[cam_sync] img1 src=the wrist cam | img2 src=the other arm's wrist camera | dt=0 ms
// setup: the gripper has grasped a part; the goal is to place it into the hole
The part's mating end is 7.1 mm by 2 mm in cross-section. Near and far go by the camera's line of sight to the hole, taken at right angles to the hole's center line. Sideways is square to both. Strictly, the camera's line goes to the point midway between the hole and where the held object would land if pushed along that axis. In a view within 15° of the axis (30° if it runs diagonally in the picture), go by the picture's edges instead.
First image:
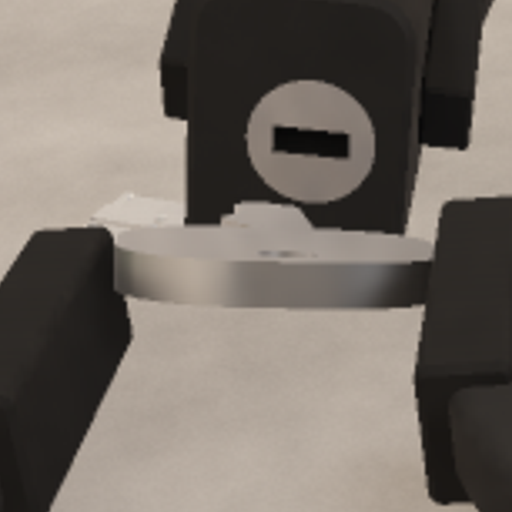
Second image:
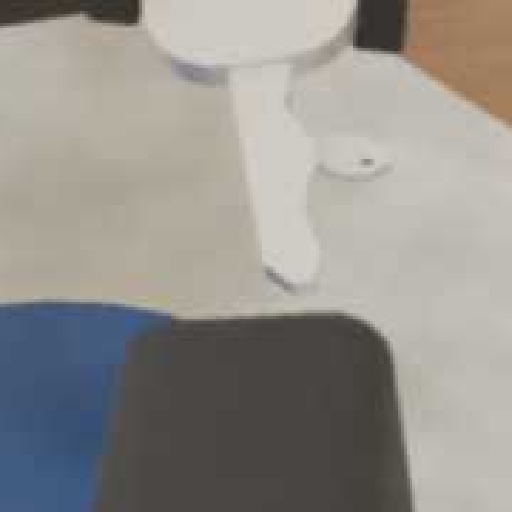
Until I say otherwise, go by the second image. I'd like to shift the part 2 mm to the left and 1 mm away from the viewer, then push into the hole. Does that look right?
Not yet. Tilt the part's back end 14° to the right and 15° away from the viewer, pivoting on its leading end. Then make that move, and slide it straight in.

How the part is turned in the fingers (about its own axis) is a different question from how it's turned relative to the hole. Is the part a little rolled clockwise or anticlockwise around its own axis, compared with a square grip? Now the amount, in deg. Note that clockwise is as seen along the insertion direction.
clockwise, 7°

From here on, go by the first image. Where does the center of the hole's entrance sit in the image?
[311, 142]

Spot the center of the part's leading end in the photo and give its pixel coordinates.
[256, 214]

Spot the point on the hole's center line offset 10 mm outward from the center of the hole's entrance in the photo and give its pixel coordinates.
[298, 177]

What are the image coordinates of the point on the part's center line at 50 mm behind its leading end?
[289, 285]

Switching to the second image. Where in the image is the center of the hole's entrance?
[264, 452]

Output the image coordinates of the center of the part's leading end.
[304, 288]

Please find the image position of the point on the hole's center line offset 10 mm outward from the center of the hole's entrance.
[273, 379]

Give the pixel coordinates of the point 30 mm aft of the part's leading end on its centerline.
[260, 54]

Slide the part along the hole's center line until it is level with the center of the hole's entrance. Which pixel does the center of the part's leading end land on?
[288, 444]

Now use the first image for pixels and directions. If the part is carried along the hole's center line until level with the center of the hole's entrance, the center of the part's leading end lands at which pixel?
[289, 131]
